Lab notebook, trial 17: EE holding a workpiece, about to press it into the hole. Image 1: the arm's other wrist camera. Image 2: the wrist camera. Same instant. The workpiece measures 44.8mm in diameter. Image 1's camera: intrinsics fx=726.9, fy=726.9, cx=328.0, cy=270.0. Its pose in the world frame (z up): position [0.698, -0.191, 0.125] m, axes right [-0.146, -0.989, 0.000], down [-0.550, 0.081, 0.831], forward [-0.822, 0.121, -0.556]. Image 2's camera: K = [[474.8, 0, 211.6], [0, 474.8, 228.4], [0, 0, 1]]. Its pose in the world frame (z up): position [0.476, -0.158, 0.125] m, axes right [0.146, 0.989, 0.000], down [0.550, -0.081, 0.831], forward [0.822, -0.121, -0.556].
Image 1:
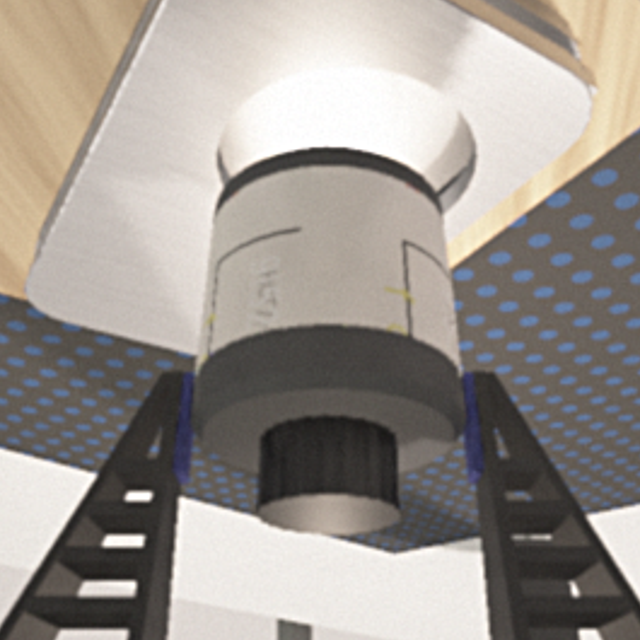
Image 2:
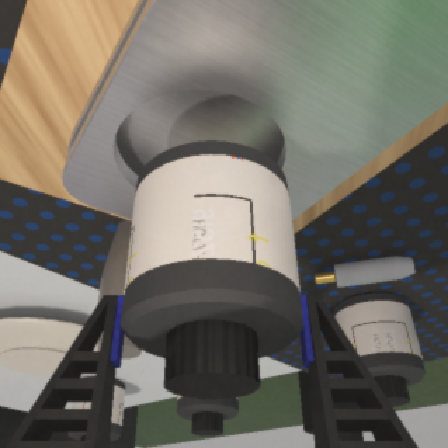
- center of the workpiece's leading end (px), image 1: [328, 216]
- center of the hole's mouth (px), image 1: [346, 169]
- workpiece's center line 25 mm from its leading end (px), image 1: [328, 326]
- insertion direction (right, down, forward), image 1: [0.00, -0.83, 0.56]
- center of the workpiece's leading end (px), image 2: [212, 188]
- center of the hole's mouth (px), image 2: [200, 158]
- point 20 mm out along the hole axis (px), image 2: [199, 209]
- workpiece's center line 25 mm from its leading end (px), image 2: [212, 261]
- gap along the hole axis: 12.2 mm
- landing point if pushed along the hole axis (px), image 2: [212, 158]
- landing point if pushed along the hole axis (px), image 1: [328, 169]

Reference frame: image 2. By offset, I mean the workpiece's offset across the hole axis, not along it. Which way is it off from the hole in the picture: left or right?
Right

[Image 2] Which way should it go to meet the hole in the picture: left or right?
Left
